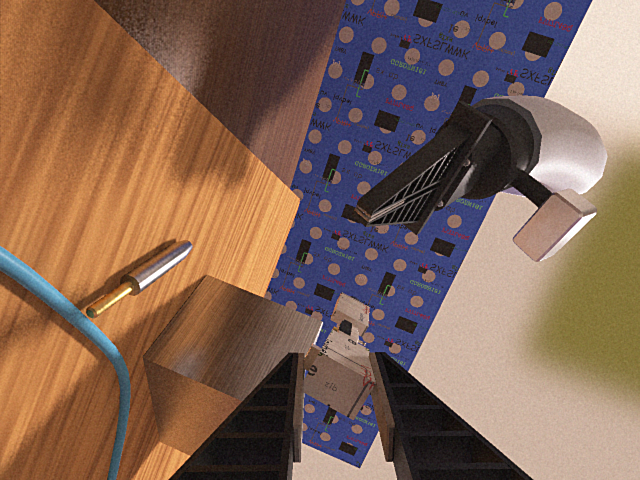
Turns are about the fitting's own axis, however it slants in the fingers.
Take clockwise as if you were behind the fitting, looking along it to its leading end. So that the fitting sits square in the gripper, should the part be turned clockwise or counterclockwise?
Counterclockwise
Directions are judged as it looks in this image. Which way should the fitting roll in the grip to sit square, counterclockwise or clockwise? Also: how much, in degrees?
Counterclockwise, 27°
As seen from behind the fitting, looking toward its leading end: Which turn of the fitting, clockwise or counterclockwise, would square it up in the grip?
Counterclockwise
